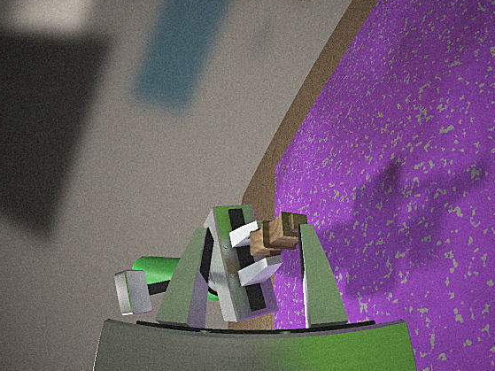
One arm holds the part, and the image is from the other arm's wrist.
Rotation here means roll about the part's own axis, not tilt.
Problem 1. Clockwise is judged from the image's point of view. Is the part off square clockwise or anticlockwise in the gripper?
Clockwise
